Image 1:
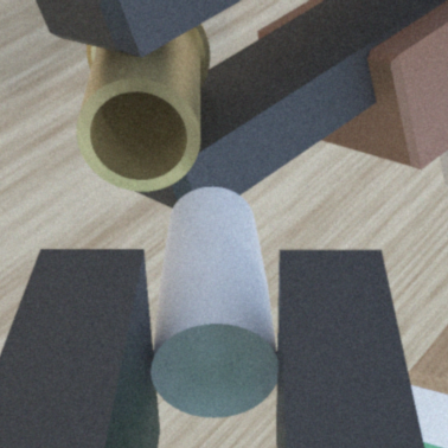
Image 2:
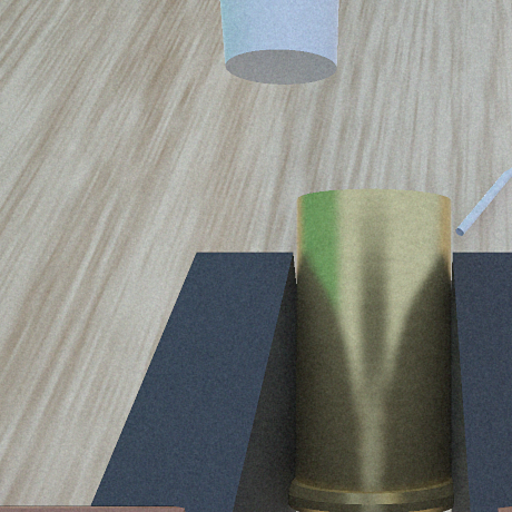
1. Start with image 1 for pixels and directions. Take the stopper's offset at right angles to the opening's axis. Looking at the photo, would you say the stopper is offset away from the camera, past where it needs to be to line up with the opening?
Yes

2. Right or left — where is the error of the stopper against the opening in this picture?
Right

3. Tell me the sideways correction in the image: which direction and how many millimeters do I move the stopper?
Left, 8.9 mm

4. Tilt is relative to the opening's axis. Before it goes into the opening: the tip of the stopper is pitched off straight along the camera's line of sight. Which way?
Toward the lens
